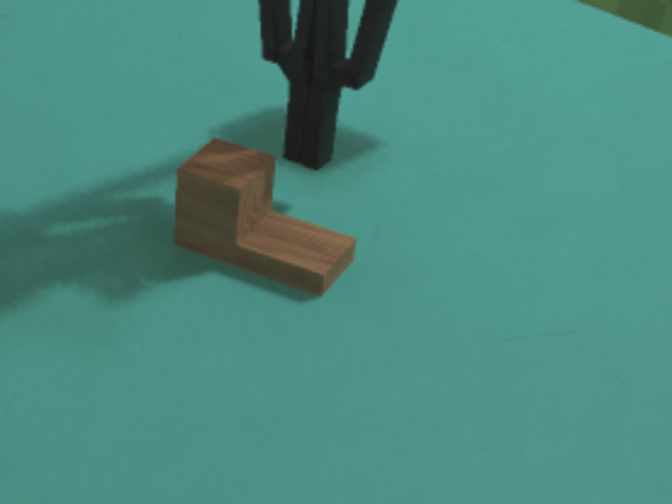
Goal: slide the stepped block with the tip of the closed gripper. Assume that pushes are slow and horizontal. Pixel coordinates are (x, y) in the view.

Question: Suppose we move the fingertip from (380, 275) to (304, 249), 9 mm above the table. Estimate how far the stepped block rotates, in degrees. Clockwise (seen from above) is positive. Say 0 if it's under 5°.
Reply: 0
